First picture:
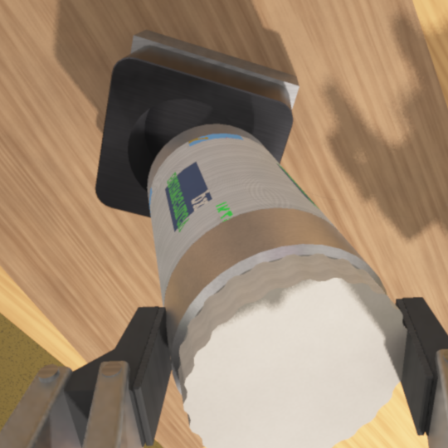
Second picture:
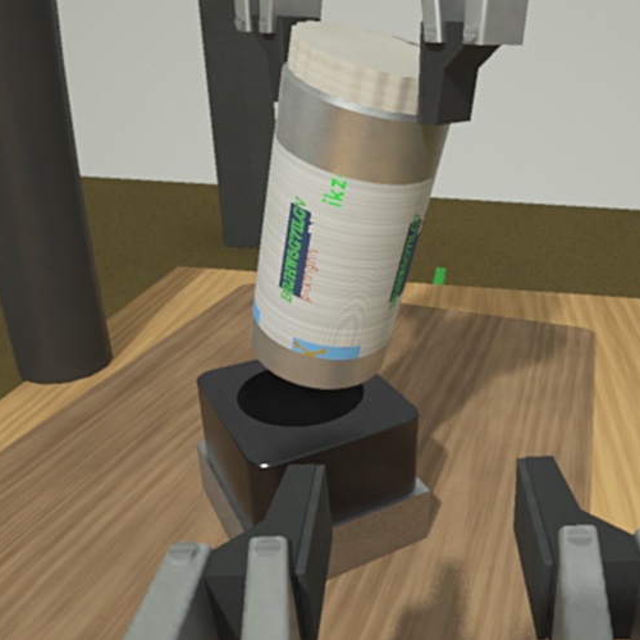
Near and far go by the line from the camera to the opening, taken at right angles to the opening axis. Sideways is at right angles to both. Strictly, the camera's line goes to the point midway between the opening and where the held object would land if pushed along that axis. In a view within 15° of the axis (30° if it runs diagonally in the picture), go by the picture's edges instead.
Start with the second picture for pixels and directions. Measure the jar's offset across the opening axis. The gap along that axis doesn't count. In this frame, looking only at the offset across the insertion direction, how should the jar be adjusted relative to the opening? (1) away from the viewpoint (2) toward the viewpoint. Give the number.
1
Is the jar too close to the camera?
Yes.
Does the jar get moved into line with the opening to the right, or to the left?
left
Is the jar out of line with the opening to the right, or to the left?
right
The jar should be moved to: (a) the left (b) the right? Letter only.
a
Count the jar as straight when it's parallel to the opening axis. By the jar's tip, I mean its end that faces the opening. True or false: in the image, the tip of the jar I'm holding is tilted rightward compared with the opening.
False
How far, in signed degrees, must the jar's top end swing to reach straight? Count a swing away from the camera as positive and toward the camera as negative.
+12°
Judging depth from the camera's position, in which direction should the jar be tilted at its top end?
Away from the camera's position
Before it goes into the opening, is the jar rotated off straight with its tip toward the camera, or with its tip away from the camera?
It's rotated with its tip away from the camera.
